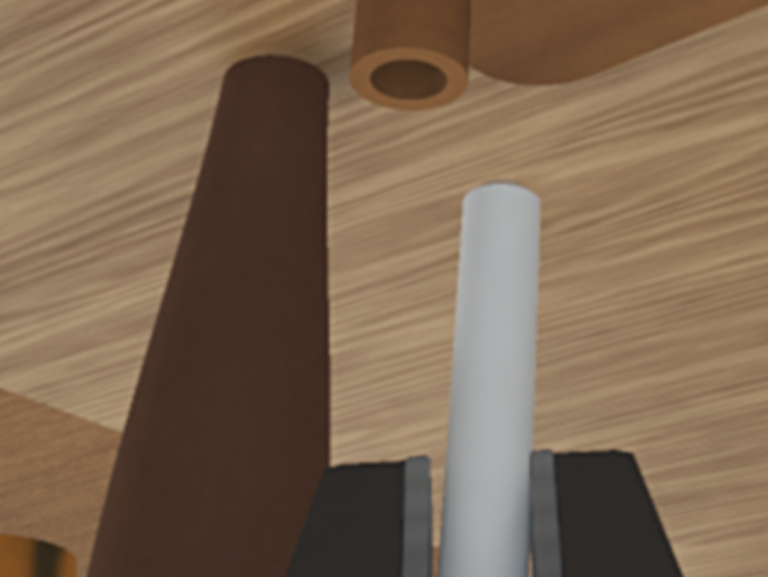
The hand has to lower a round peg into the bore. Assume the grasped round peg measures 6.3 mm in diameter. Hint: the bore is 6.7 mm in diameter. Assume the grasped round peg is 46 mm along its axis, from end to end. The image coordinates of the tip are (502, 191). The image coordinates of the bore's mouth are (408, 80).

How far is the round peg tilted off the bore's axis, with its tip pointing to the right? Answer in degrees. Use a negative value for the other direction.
1.9
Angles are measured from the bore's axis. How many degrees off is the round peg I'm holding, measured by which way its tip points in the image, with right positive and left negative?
1.9°
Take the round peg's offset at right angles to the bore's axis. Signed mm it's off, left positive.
-8.2 mm
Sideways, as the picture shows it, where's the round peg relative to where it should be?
Too far right
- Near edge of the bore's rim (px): (408, 59)
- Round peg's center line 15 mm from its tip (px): (493, 376)
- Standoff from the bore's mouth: 10.4 mm
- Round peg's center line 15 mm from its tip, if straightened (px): (500, 376)
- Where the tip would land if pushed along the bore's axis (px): (504, 80)
